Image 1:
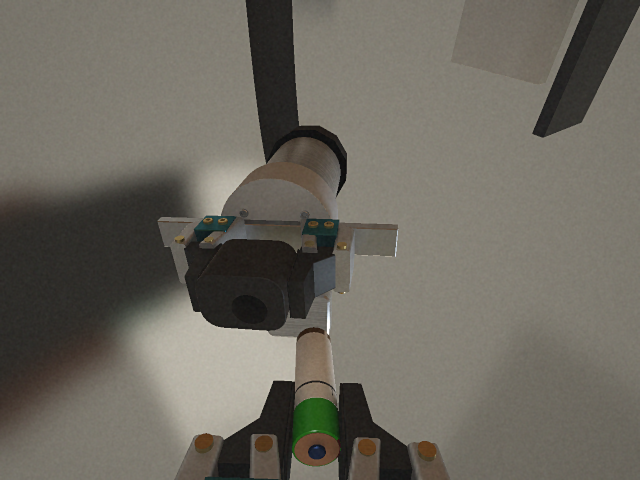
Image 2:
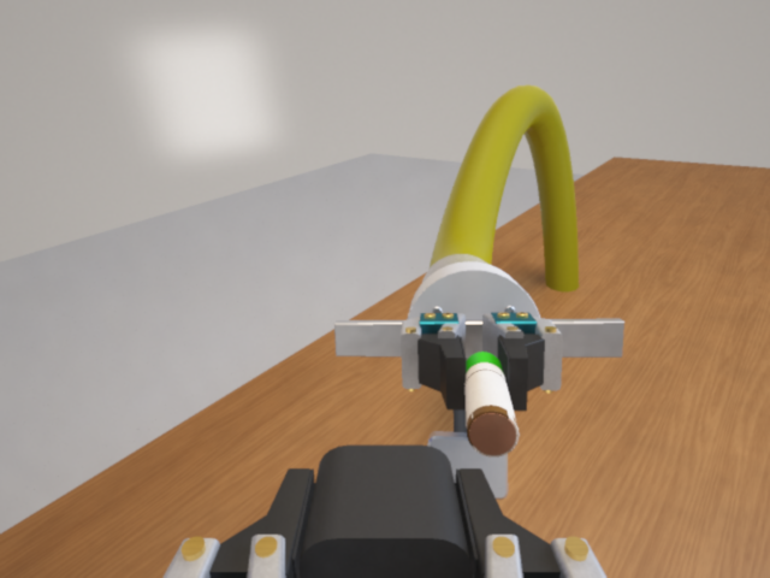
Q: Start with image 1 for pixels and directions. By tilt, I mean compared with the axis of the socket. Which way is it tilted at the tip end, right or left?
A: left

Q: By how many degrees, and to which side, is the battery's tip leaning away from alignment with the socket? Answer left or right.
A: 6 degrees, left

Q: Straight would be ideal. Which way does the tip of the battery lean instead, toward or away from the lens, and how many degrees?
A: Away from the lens, 11°

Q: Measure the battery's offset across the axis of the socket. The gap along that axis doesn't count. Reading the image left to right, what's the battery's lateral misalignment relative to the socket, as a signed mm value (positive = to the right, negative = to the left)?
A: +29.3 mm

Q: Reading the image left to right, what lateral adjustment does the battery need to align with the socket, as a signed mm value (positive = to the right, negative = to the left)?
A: -29.3 mm

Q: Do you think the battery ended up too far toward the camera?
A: No

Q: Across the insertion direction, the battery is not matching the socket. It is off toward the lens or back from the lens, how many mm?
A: Back from the lens, 3.8 mm.
